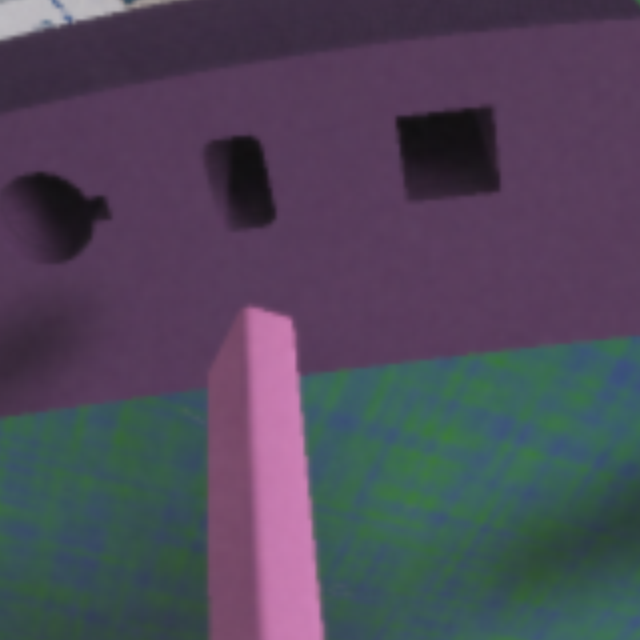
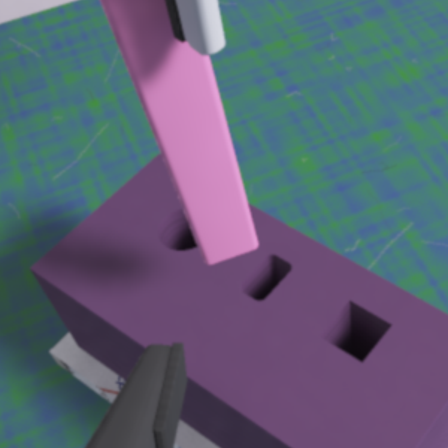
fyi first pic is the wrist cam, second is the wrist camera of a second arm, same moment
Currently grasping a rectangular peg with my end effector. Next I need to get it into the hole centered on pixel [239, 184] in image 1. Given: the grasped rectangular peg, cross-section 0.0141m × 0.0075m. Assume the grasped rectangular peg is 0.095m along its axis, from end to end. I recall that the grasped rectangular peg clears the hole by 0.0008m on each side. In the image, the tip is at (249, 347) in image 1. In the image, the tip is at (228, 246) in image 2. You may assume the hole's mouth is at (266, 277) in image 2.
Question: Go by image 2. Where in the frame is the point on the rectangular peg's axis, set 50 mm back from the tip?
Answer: (186, 117)
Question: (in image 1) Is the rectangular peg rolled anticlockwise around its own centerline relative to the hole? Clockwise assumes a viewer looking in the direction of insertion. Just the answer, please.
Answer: No
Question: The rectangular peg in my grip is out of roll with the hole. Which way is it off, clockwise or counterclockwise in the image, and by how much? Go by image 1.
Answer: Clockwise, by 33°.
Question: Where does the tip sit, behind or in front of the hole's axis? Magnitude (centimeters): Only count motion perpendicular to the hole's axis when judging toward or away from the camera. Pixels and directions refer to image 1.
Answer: Behind, 1.03 cm
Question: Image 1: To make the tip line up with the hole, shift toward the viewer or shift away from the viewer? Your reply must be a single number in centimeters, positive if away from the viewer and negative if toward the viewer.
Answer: -1.03
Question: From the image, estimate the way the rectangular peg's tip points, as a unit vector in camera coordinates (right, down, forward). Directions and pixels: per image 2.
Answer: [0.05, 0.46, 0.89]
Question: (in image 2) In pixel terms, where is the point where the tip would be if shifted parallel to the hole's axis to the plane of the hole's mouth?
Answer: (243, 305)
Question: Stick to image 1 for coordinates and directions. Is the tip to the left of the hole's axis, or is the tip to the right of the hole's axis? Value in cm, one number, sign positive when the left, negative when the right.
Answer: -0.44
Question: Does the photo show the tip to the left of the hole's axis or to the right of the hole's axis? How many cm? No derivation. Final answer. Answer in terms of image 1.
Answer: Right, 0.44 cm
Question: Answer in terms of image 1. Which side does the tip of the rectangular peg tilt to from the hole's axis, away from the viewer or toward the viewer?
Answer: Toward
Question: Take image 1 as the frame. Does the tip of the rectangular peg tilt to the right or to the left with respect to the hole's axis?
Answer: Left
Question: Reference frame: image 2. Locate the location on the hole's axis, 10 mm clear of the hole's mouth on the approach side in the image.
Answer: (262, 256)
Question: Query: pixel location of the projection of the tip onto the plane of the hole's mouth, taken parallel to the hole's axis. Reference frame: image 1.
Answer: (260, 246)
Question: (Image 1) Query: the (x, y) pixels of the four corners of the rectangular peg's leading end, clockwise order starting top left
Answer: (246, 307), (286, 319), (251, 384), (213, 374)
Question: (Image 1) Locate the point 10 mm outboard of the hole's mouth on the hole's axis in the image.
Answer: (234, 214)
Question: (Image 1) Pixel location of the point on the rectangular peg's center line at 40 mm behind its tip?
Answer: (260, 591)
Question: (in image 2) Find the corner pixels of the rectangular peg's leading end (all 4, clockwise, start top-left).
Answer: (202, 245), (248, 229), (255, 247), (208, 263)
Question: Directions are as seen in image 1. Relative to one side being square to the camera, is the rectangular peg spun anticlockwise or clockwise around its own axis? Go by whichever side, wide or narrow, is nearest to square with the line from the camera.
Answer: Clockwise
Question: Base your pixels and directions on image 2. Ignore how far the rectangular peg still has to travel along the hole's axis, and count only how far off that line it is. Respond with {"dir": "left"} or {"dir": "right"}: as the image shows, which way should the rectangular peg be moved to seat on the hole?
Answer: {"dir": "right"}
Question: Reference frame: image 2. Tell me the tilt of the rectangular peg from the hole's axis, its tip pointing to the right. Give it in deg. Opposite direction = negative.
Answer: 2
